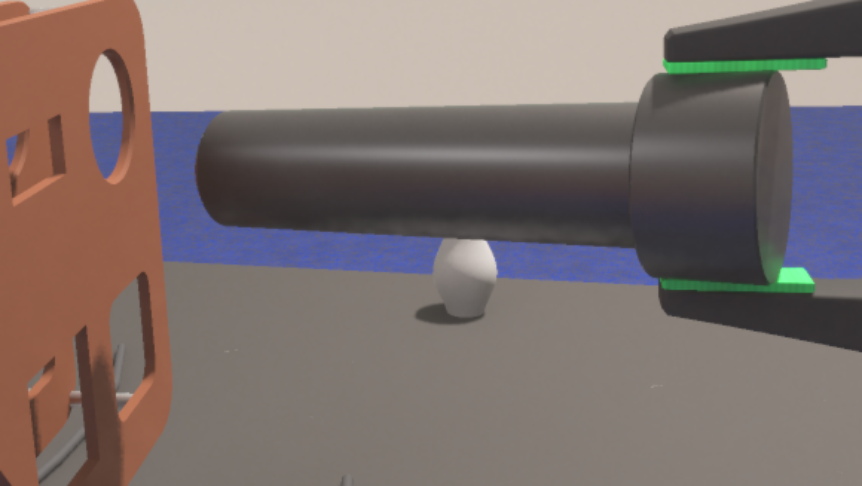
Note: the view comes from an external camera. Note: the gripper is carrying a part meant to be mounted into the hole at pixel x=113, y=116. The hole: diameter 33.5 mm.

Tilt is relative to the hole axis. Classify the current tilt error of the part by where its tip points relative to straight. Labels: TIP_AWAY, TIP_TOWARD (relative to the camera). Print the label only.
TIP_AWAY
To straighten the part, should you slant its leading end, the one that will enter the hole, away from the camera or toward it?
toward
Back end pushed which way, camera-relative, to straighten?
Away from the camera.
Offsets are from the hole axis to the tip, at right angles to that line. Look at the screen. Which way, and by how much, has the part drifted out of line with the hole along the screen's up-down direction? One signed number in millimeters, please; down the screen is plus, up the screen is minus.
+14 mm
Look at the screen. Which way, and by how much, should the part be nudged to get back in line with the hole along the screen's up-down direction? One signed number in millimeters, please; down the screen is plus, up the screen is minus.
-14 mm
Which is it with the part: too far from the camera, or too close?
Too far from the camera, 13 mm.
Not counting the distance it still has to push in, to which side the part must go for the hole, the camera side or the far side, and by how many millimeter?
To the camera side, 13 mm.
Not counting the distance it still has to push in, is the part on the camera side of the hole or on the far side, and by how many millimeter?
On the far side, 13 mm.
